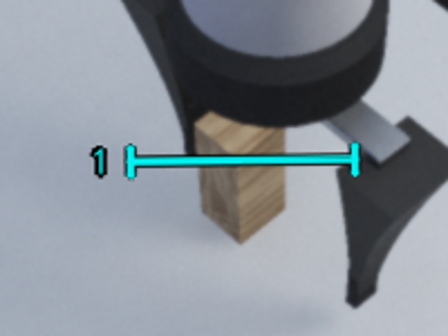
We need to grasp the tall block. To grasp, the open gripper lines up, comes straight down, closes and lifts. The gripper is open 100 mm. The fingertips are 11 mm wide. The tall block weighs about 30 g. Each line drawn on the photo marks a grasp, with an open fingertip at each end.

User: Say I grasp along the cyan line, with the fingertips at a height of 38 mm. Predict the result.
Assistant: It's held firmly, and lifts cleanly.
